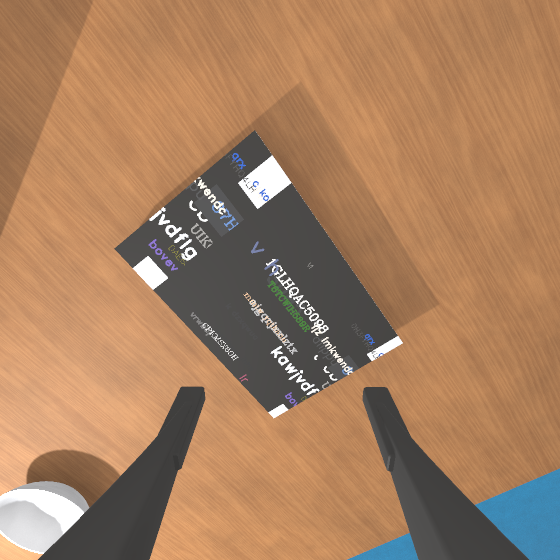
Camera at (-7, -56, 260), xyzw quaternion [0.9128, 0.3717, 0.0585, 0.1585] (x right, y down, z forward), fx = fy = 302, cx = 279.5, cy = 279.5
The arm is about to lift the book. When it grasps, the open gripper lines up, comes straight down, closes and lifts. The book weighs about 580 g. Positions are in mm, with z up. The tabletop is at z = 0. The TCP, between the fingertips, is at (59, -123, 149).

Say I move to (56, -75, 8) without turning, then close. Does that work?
No

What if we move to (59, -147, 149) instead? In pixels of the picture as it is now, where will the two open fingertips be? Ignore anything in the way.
(172, 422) and (323, 423)

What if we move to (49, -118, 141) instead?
(199, 363) and (351, 363)

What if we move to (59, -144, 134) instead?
(185, 397) and (323, 398)

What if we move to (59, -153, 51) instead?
(211, 329) and (301, 329)
